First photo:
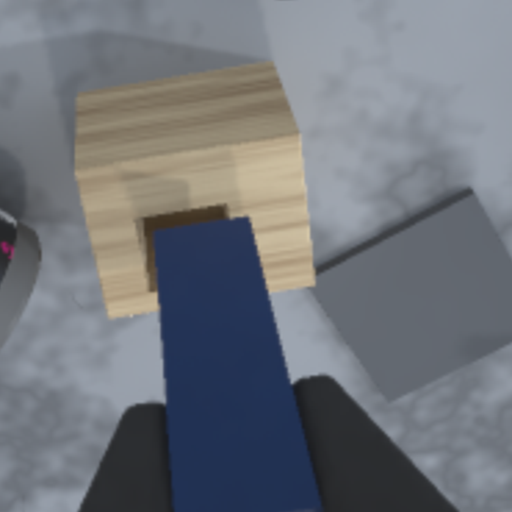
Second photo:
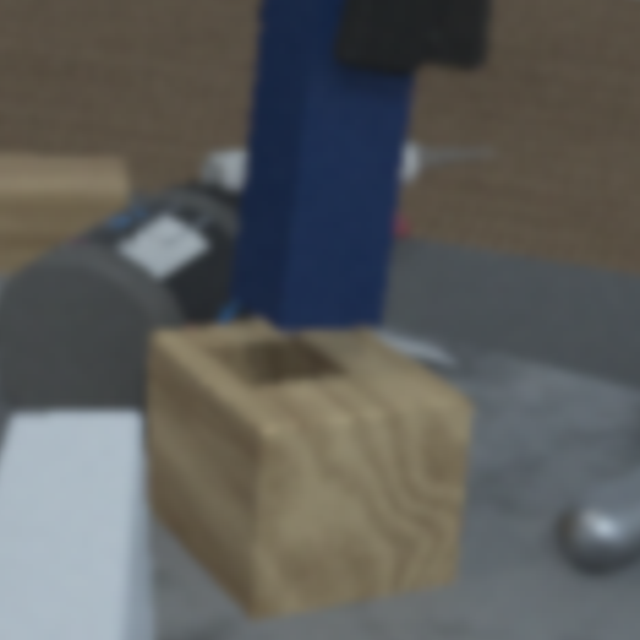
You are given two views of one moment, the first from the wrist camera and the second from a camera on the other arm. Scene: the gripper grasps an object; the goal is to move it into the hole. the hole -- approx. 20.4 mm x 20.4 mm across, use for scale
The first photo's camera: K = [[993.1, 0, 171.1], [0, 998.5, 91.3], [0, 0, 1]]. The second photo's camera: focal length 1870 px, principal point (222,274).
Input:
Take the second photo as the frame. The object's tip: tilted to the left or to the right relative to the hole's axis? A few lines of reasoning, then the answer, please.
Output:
Tip at (304,312)
50 mm back along its center line: (338,34)
If it were straight, that would be at (321,35)
The difference has a component of 16.9 px to the right
At about 5.93 px/mm, that's 16.9 / 5.93 = 2.8 mm
Its back end leans asin(2.8 / 50) = 3° that way, so its tip points to the left
Answer: Left
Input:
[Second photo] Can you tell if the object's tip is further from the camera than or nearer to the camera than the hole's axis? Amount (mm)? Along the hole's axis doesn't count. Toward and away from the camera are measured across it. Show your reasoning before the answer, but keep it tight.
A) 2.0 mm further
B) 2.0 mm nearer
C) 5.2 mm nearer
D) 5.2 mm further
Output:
The second photo: tip at (304,312), hole at (276,360)
The first photo: tip at (207,263), hole at (187,249)
Let g be the gap along the axis, d the offset away from the second photo's camera, and s the offset to the right in the second photo
s ≈ 4.5 mm
In the second photo it looks 9.0 mm out along the axis: 0.93 g + 0.36 d = 9.0
In the first photo it looks 3.8 mm across the axis (right is positive): -0.9 d + 0.44 s = 3.8
Solving: g = 10.5 mm, d = -2.0 mm
Answer: B
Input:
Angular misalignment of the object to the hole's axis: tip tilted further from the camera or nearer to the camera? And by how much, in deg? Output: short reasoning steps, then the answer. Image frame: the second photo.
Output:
If it were straight, the object would be seen about 70° from end-on
It's seen about 72° from end-on
Its back end leans 72 - 70 = 2° further from the camera, so its tip points nearer to the camera
Answer: 2° nearer
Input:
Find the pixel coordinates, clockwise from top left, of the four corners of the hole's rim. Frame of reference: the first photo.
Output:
(134,218), (227,203), (238,278), (148,292)
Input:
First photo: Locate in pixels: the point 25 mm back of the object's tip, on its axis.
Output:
(219,338)
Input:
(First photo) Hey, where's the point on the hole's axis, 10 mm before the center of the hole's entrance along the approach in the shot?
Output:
(191,277)
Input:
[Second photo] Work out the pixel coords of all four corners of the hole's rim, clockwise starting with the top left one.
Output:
(201,348), (301,335), (353,374), (249,387)
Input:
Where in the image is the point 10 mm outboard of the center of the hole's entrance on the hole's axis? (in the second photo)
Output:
(279,309)
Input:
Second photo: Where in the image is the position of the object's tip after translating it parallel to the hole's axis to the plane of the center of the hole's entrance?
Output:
(301,366)
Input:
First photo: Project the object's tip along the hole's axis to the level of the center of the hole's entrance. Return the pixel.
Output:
(202,234)
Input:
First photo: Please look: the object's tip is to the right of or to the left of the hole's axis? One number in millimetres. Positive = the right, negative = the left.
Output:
3.9
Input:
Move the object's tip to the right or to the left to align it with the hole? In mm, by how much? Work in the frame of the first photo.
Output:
3.9 mm left
